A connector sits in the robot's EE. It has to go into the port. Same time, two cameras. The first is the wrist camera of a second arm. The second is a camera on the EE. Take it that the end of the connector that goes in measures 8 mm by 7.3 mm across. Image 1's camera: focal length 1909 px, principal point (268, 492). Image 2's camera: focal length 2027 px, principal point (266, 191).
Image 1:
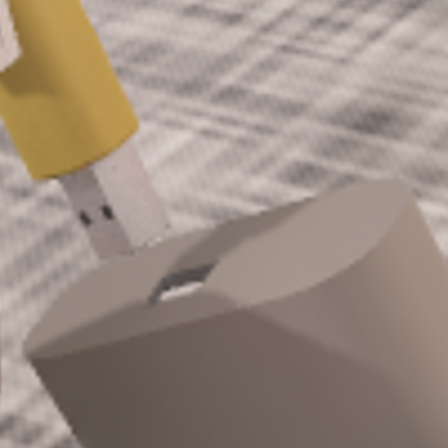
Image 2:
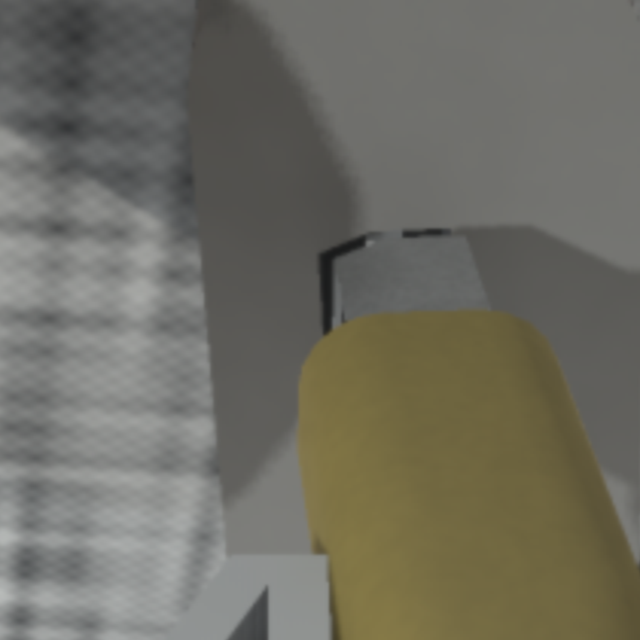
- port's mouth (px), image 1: (178, 285)
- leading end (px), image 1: (132, 243)
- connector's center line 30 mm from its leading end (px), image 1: (17, 15)
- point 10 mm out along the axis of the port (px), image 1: (139, 215)
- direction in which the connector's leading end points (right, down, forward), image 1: [0.42, 0.83, 0.37]
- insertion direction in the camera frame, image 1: [0.45, 0.78, 0.43]
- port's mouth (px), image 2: (386, 295)
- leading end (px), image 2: (397, 299)
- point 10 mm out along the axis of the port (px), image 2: (392, 382)
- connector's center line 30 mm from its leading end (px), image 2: (483, 631)
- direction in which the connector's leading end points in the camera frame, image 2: [-0.07, -0.43, 0.90]
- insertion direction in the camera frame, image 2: [0.02, -0.44, 0.90]
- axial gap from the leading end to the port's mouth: 7 mm
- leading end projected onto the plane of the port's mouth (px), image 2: (393, 244)
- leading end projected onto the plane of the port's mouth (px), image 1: (158, 289)
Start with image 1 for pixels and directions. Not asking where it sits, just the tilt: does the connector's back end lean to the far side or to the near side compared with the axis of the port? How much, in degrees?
far side, 4.1 degrees
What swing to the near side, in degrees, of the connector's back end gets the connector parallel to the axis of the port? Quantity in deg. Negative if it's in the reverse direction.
4.1
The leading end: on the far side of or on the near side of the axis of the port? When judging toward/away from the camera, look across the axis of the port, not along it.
far side
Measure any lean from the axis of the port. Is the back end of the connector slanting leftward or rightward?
It slants rightward.
